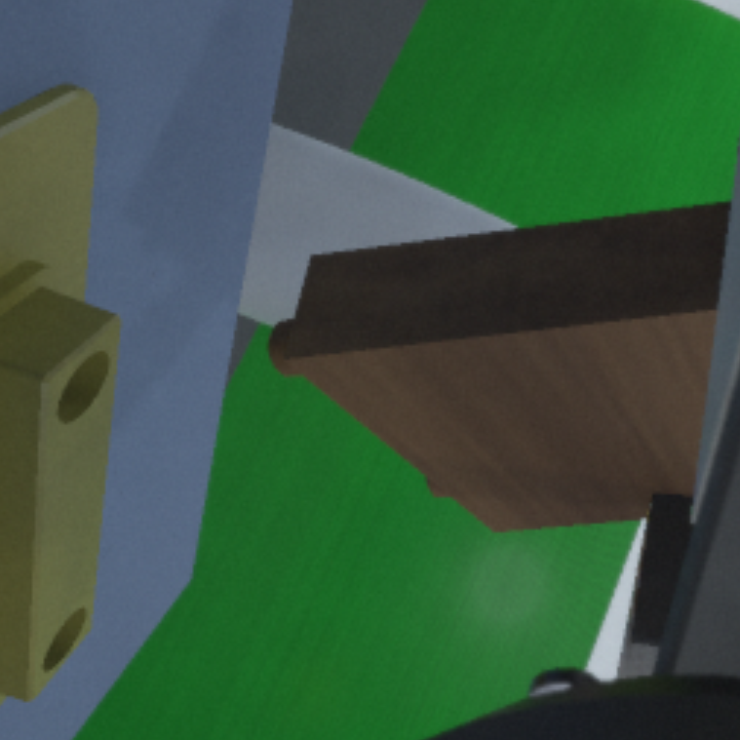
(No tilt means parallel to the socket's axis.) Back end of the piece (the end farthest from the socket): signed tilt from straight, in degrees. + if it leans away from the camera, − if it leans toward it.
-25°
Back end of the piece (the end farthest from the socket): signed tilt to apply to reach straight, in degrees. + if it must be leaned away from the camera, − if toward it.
25°
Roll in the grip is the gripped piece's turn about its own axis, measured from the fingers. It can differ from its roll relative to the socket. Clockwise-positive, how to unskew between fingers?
+26°
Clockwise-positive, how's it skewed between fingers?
-26°
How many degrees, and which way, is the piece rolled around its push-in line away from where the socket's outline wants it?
26° counterclockwise.
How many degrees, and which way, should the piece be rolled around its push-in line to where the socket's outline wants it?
26° clockwise.
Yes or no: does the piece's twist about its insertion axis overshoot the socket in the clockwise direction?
No
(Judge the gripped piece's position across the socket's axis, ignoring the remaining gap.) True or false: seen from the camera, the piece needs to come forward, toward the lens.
True
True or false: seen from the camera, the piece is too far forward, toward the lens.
False
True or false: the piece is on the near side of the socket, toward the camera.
False
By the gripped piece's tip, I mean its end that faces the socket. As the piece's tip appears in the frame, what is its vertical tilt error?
Tip tilted down
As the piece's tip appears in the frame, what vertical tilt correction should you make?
Tip tilted up
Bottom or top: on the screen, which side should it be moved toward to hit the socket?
bottom
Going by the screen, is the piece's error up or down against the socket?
The error is up on the screen.
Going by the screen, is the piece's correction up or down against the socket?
The correction is down on the screen.
